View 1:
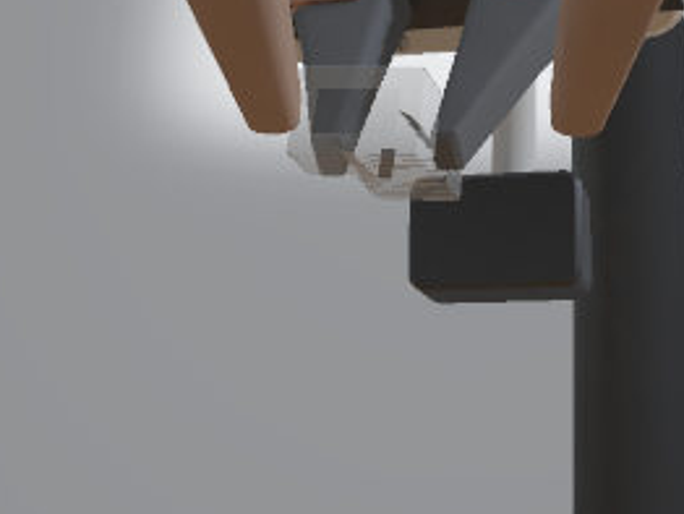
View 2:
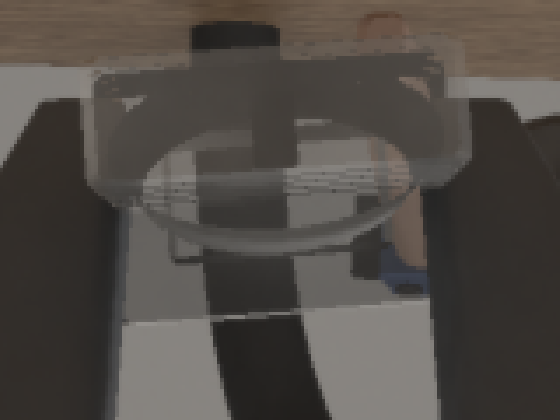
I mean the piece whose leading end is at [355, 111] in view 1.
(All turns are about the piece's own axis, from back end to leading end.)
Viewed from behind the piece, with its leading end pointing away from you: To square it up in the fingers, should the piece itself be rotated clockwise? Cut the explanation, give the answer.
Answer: yes

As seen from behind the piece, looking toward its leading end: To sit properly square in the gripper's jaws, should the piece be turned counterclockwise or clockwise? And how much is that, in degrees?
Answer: 4 deg clockwise

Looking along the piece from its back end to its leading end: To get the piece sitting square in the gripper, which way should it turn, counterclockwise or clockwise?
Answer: clockwise

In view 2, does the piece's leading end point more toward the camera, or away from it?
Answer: away
